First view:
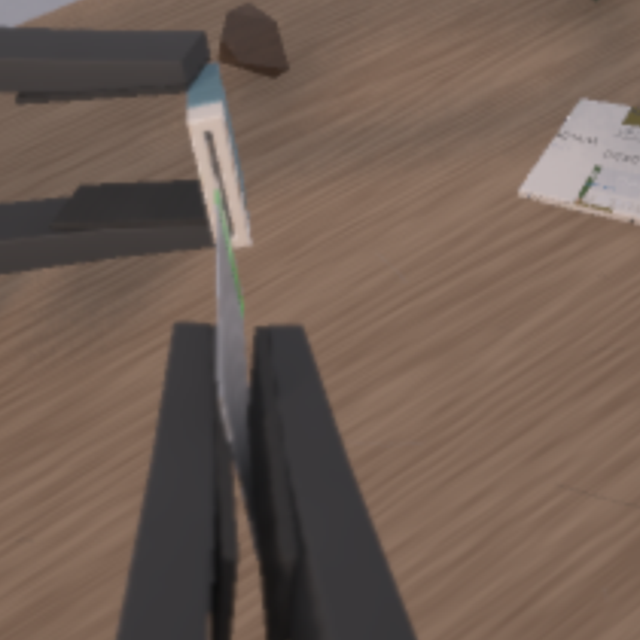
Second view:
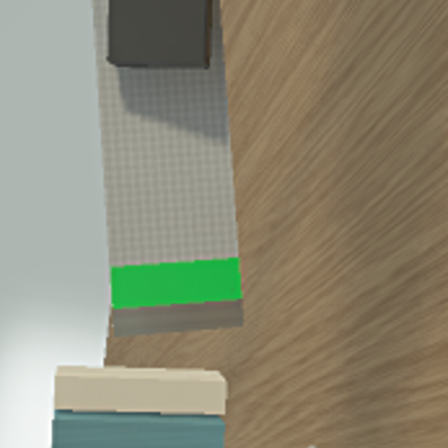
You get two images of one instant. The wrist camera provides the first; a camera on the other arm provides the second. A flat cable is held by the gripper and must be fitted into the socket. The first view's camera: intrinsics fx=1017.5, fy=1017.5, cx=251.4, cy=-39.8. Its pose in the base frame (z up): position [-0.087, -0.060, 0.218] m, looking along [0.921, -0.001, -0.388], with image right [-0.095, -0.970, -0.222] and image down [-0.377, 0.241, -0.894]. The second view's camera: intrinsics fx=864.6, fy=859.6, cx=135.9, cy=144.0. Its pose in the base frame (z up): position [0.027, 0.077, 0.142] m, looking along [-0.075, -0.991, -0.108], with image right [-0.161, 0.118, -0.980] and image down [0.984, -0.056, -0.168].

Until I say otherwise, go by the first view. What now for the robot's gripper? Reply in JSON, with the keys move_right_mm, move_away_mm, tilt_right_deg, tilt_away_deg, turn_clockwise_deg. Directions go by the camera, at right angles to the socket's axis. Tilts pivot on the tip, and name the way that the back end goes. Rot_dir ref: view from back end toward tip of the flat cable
{"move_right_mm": -0.6, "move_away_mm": -5.4, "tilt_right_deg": 1, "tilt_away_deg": 7, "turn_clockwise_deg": 0}

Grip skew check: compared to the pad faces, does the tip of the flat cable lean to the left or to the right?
right

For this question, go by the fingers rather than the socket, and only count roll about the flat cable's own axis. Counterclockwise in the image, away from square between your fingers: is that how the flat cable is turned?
Yes

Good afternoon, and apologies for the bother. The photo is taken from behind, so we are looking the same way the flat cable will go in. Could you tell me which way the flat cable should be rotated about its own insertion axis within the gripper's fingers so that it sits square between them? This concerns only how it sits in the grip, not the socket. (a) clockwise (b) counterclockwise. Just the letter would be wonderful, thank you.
a
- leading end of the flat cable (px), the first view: (228, 234)
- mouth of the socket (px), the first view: (220, 185)
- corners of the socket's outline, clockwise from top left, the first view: (204, 132), (211, 131), (235, 237), (228, 238)
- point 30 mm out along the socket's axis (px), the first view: (229, 295)
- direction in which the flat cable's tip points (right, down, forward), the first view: [-0.04, -0.16, 0.99]
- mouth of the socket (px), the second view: (139, 371)
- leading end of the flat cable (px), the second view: (179, 331)
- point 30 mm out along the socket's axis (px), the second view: (149, 162)
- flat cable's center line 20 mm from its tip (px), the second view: (169, 192)
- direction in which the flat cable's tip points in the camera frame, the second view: [0.07, 1.00, -0.05]
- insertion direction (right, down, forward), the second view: [-0.05, 1.00, -0.06]
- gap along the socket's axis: 6 mm
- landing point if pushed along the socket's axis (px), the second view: (177, 372)
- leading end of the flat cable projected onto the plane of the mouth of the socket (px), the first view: (226, 215)

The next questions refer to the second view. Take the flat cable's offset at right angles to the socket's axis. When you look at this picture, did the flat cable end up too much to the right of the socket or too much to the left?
right

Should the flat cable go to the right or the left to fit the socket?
It should go to the left.
